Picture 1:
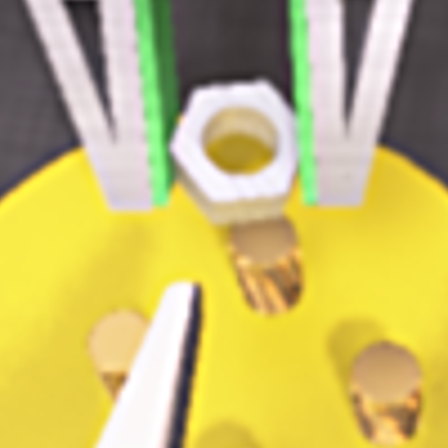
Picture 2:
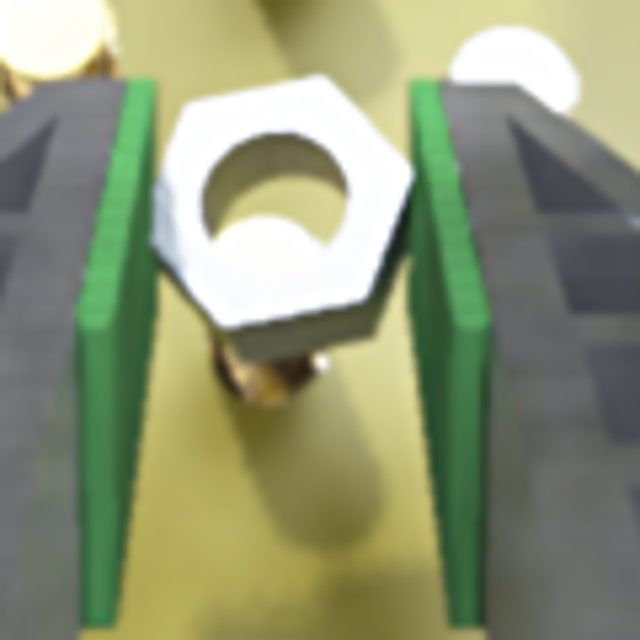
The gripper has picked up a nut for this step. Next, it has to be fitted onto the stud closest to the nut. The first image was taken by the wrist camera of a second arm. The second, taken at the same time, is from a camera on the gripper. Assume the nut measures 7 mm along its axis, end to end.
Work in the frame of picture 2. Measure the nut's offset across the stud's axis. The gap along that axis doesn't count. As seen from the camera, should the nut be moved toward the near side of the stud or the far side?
far

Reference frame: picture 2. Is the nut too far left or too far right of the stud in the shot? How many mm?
Right, 1.5 mm

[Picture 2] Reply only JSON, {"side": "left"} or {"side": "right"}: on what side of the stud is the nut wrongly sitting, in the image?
{"side": "right"}

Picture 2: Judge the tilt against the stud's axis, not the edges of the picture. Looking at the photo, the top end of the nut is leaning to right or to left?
left
